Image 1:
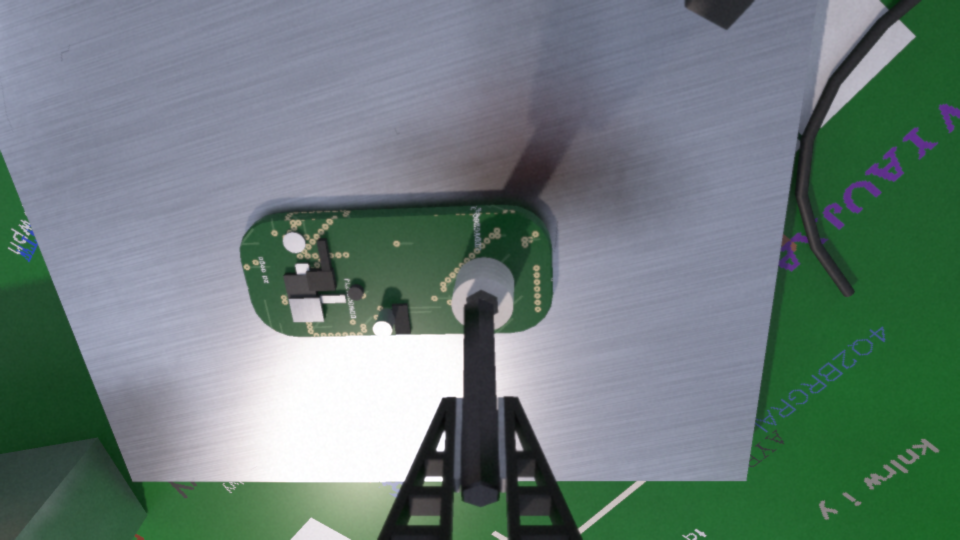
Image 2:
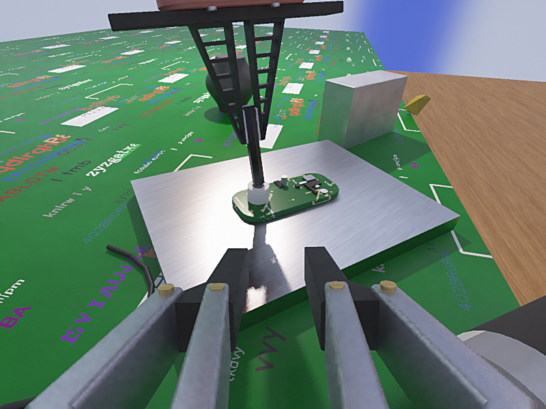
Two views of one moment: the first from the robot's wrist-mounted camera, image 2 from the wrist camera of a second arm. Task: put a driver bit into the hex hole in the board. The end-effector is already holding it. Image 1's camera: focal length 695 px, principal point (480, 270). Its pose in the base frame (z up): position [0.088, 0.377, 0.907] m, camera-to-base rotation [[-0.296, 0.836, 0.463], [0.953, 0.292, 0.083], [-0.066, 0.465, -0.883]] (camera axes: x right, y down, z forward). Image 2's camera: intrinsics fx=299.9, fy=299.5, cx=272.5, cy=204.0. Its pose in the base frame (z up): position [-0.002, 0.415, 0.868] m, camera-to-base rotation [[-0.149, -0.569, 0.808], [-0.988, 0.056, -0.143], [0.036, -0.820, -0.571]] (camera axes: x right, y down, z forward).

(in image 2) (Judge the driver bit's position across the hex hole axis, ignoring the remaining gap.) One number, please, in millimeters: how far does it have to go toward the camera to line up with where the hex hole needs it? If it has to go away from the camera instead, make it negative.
+1.0 mm
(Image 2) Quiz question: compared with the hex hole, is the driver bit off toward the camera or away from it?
Away from it
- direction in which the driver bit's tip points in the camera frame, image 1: [-0.01, -0.62, 0.78]
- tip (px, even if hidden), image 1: (478, 309)
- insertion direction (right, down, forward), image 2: [-0.04, 0.82, 0.57]
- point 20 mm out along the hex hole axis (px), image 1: (476, 351)
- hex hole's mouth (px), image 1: (482, 305)
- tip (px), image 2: (258, 183)
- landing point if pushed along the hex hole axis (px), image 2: (258, 184)
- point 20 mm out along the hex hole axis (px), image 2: (258, 159)
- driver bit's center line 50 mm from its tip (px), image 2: (248, 109)
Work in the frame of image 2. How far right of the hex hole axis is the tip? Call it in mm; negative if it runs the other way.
0.4
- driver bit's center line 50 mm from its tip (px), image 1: (480, 484)
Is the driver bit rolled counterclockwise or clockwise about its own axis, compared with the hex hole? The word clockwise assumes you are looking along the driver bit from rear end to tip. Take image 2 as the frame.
clockwise
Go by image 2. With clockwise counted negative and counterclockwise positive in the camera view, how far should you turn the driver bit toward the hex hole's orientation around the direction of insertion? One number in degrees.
+4°
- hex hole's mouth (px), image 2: (258, 185)
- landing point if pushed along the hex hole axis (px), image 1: (478, 307)
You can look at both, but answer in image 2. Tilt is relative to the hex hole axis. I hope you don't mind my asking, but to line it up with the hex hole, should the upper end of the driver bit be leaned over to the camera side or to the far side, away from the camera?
Camera side
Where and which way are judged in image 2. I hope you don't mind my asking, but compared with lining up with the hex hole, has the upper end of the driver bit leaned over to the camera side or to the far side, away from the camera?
Far side
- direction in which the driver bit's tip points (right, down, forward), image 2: [0.11, 0.89, 0.45]
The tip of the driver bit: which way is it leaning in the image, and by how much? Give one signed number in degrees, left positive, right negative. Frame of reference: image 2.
-8°
